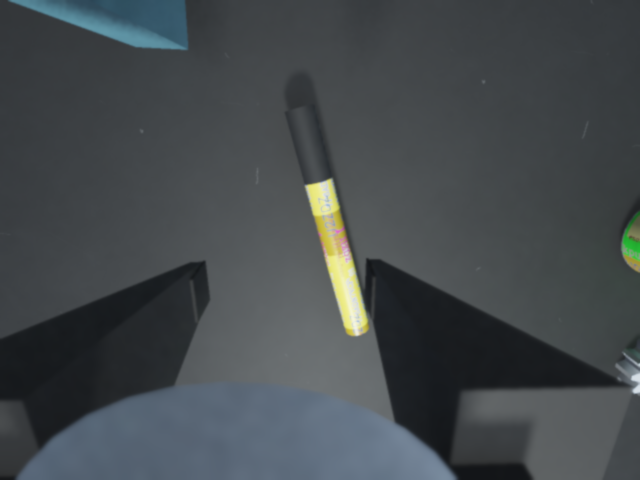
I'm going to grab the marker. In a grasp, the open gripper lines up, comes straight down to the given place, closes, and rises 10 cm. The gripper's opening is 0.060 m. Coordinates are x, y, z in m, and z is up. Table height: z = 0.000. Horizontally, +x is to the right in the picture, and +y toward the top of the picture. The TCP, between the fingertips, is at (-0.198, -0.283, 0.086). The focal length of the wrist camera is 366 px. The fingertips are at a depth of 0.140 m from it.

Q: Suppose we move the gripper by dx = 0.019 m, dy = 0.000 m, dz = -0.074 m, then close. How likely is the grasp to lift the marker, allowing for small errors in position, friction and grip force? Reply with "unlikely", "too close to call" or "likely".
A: too close to call
